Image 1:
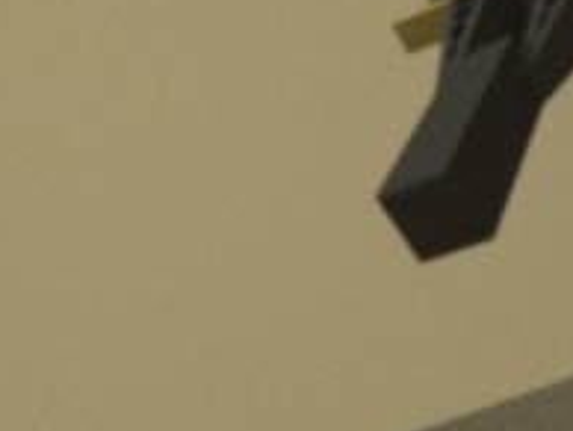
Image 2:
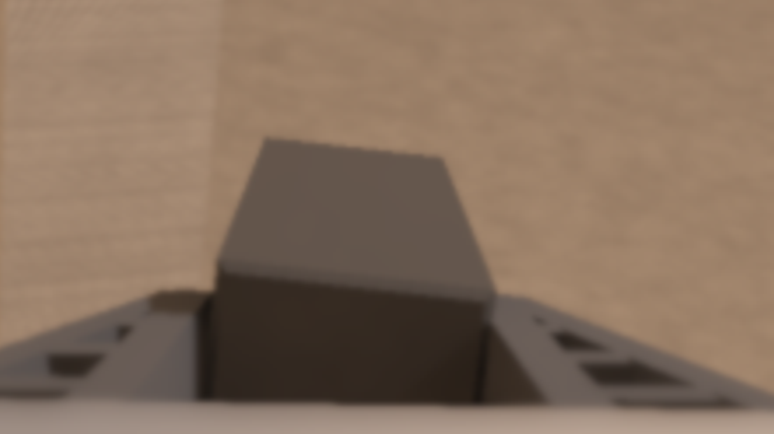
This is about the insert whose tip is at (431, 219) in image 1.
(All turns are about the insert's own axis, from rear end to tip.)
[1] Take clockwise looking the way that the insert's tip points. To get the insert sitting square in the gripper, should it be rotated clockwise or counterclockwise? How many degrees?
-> counterclockwise, 6 degrees

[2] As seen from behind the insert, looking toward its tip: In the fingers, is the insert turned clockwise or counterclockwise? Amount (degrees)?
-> clockwise, 6 degrees

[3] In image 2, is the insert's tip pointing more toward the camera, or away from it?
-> away

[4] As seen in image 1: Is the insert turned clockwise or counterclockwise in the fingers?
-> counterclockwise
